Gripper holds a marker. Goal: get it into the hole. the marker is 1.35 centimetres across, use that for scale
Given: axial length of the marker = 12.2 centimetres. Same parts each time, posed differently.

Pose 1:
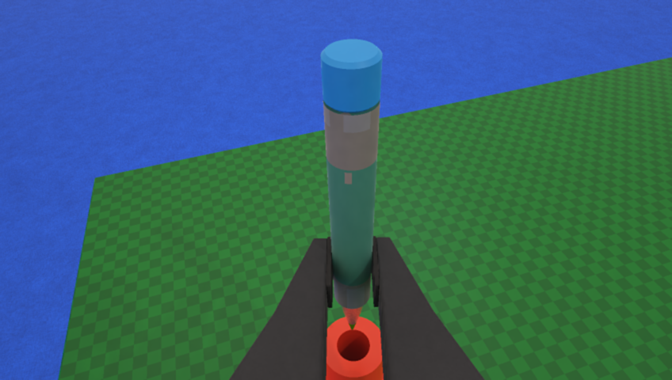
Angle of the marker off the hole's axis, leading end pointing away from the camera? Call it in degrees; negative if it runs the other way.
0.0
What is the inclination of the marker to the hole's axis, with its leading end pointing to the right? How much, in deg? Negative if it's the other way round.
-0.4
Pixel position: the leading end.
(352, 328)
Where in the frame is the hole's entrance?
(353, 345)
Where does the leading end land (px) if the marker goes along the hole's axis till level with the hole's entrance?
(352, 343)

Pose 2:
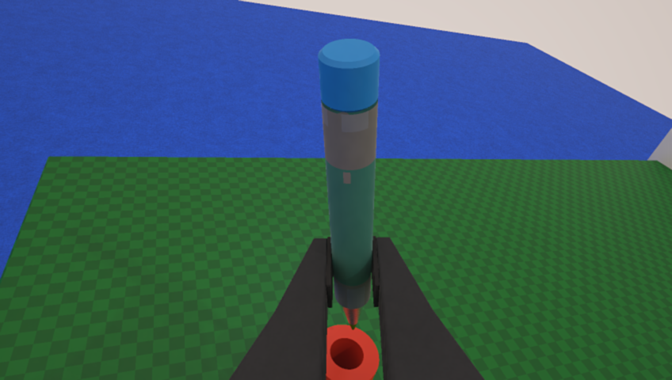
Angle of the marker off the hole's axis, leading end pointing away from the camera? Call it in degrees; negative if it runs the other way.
12.0
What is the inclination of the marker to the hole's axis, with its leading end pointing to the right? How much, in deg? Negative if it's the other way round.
10.3
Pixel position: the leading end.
(353, 328)
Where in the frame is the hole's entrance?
(346, 353)
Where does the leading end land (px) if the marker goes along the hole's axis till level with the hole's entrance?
(347, 342)

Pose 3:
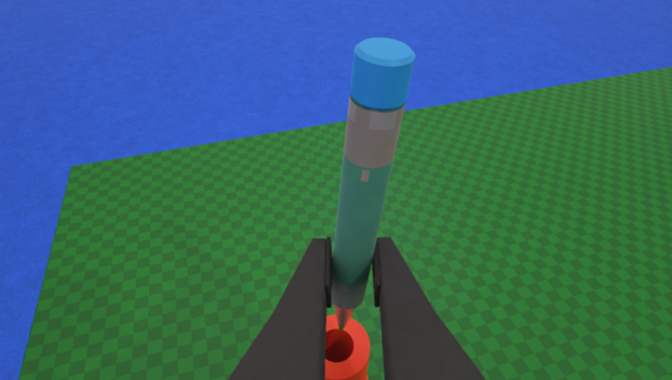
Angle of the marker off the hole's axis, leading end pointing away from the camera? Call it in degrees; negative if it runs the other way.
-0.6
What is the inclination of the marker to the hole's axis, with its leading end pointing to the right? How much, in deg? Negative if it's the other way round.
-3.6
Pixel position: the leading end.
(340, 329)
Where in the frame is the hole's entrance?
(336, 345)
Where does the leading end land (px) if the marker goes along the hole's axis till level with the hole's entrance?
(340, 334)

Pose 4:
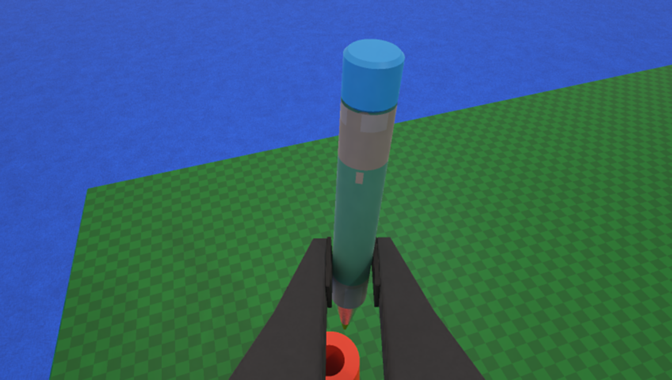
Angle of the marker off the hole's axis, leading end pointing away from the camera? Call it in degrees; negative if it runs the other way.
0.5
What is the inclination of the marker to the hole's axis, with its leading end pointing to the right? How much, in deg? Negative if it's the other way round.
-4.3
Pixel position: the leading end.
(344, 328)
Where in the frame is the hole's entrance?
(328, 360)
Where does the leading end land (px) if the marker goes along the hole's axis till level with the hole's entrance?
(345, 355)

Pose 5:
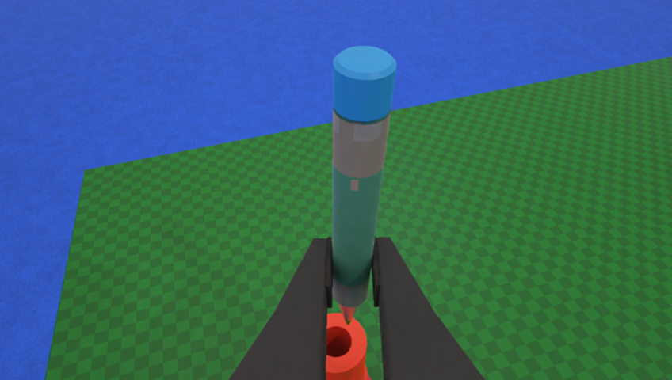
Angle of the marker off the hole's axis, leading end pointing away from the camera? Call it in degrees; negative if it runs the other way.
1.5
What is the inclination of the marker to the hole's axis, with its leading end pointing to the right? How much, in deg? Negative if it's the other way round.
-1.4
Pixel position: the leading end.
(347, 323)
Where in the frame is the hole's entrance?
(335, 341)
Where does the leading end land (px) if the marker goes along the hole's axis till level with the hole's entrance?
(347, 341)

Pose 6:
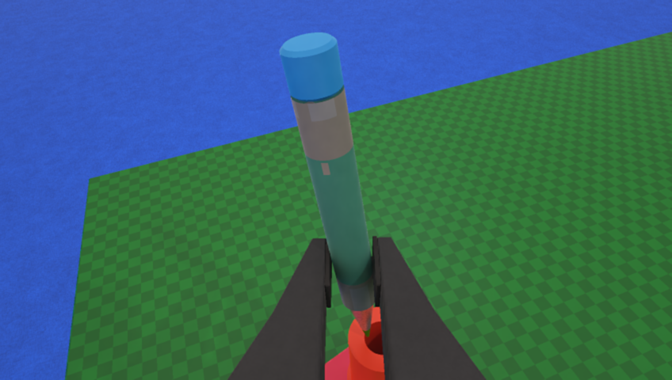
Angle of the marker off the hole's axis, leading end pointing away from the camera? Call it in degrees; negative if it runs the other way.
-5.0
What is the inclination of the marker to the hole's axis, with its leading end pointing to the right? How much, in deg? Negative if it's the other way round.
6.4
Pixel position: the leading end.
(367, 335)
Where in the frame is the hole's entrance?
(381, 337)
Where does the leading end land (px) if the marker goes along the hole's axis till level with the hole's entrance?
(367, 338)
